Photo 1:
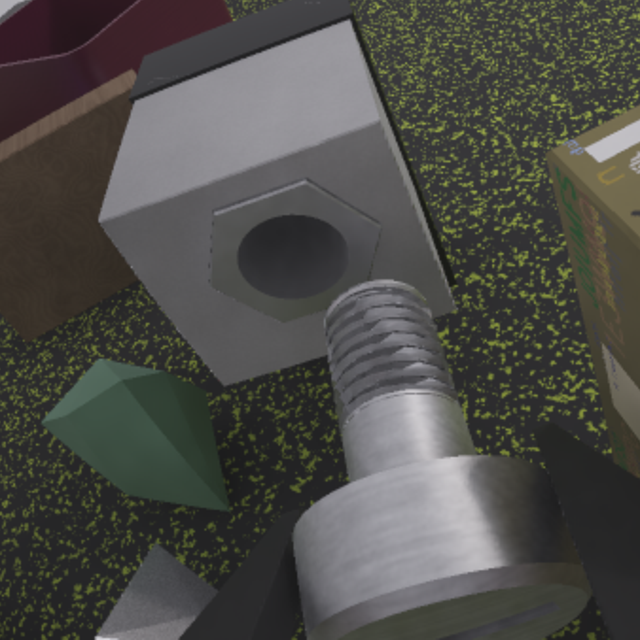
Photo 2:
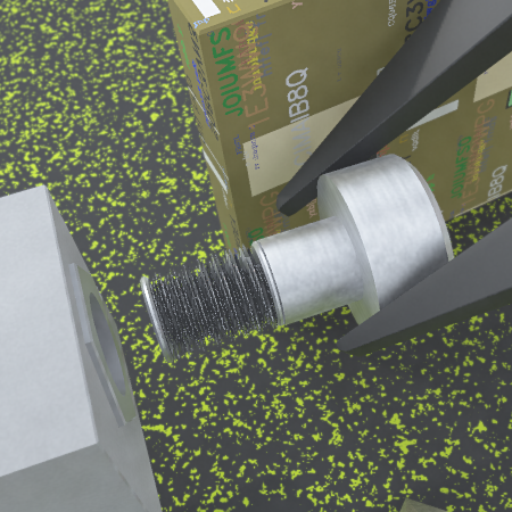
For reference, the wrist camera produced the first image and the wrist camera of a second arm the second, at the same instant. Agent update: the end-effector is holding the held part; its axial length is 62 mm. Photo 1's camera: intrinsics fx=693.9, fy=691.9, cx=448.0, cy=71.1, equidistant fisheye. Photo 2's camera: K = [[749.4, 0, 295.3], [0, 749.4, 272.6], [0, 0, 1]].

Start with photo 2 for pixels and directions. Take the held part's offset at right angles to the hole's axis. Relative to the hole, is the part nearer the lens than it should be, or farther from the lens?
Farther
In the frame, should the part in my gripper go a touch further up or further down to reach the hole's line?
down
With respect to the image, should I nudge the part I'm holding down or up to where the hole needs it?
down
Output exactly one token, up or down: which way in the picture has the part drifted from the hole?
up
